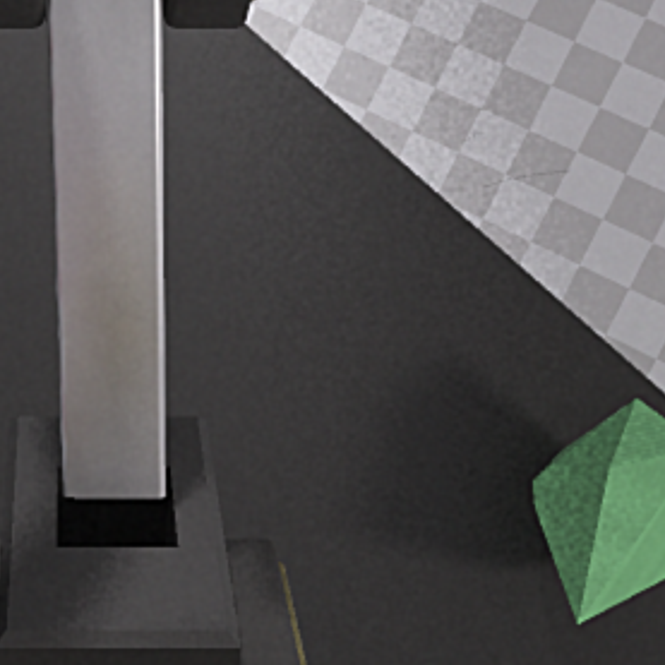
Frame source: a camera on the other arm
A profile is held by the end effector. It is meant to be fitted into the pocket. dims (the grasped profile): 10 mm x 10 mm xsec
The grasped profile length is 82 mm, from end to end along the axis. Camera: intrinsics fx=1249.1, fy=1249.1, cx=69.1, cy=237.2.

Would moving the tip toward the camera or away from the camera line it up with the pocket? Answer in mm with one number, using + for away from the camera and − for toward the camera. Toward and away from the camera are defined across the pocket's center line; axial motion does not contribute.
-3.2
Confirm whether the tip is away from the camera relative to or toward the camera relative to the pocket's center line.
away
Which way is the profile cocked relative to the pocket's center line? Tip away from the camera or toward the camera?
toward
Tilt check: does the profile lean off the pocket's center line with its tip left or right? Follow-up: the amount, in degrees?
right, 2°
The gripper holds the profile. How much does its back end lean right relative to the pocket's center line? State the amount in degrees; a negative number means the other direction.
-2
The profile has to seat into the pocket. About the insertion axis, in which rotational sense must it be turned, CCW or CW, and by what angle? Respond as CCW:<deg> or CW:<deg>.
CCW:4
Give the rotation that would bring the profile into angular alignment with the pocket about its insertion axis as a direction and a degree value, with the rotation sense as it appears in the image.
anticlockwise 4 deg
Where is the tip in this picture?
x=115, y=473
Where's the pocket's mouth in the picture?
x=115, y=505
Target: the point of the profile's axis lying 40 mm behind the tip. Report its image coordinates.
x=107, y=82
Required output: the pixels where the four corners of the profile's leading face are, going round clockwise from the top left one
x=69, y=450, x=164, y=450, x=165, y=498, x=62, y=497
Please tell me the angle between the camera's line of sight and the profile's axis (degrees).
62°
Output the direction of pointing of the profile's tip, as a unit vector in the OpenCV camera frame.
[0.03, 0.95, 0.30]
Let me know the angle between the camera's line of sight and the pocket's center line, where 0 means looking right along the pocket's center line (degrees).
48°
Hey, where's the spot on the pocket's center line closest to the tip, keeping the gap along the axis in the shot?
x=115, y=494
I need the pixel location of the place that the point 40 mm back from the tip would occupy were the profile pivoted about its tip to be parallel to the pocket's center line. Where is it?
x=124, y=111
